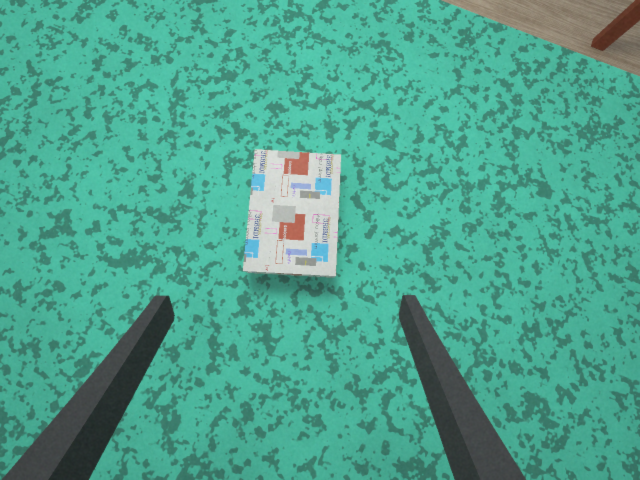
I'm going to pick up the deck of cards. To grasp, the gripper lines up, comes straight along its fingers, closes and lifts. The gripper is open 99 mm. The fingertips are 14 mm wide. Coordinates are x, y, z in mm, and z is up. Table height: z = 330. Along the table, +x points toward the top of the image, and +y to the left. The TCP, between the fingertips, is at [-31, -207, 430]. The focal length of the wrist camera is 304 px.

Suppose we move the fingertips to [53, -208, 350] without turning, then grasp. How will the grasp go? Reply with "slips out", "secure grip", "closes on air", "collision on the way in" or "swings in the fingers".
secure grip

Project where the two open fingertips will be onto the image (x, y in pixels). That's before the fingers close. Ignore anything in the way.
[231, 185] and [364, 186]

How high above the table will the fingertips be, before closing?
20 mm

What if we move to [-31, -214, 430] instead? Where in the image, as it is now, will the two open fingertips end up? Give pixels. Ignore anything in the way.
[187, 305] and [415, 304]

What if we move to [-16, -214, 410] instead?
[205, 272] and [400, 272]

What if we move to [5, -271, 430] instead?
[320, 224] and [532, 225]

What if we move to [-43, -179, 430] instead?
[100, 335] and [336, 333]
